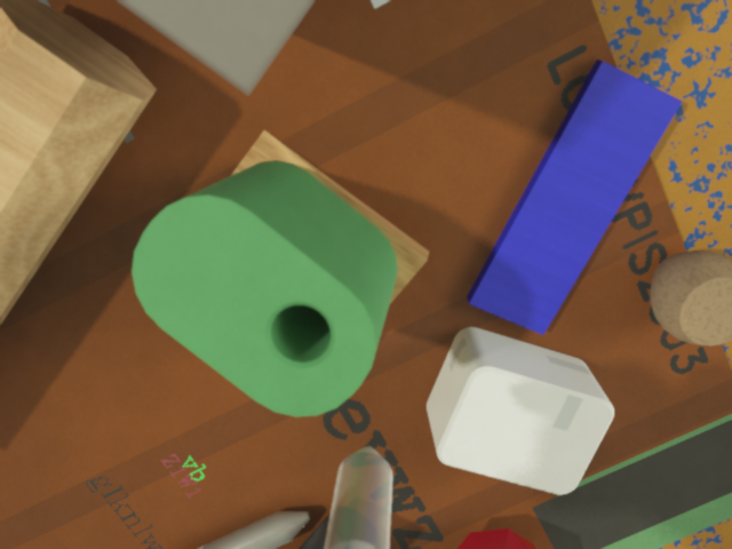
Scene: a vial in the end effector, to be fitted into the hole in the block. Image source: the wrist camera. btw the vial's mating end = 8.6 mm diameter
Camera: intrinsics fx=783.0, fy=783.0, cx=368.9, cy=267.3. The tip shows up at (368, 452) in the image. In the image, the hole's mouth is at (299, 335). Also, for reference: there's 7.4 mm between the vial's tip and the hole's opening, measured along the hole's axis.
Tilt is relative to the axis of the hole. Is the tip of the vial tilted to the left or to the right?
The tip is tilted to the left.

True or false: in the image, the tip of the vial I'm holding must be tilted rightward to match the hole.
True

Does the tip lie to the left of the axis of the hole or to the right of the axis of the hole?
right

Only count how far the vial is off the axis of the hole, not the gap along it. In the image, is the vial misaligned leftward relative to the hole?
No

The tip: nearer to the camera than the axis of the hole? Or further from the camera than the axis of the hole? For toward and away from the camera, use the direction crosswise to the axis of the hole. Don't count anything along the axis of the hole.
further

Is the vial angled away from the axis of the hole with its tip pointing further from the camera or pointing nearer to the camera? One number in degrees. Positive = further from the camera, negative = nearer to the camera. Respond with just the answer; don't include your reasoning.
0

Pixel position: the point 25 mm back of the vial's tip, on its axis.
(357, 543)

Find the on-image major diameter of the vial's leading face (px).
13 px

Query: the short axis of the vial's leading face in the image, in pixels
12 px

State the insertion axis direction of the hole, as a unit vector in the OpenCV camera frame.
[0.11, -0.25, 0.96]

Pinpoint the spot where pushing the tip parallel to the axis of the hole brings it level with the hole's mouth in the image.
(372, 432)
